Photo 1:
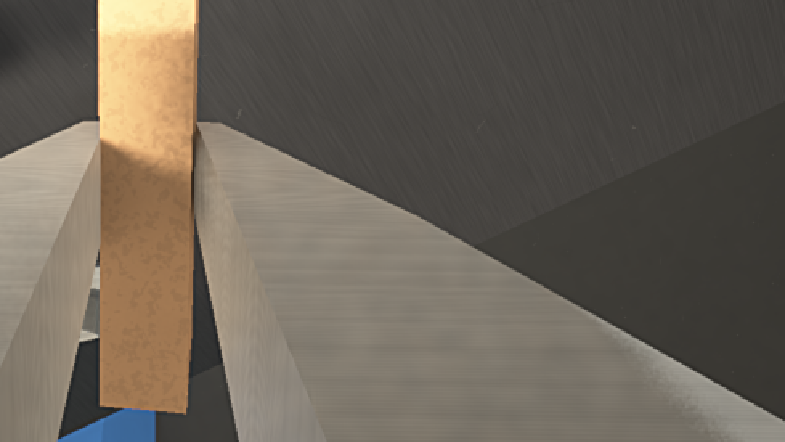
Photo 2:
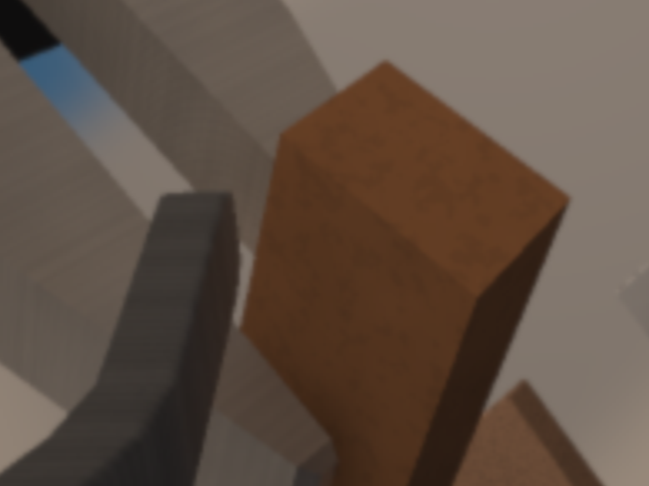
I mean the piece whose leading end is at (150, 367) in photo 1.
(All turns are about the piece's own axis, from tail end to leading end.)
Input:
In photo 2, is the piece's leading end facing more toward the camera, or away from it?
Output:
toward

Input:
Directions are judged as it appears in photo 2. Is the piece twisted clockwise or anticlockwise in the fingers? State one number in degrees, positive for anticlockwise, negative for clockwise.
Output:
6

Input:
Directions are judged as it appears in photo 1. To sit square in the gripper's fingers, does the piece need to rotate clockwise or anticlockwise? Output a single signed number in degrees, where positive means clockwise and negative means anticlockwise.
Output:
-6

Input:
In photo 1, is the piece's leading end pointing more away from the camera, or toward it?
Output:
away
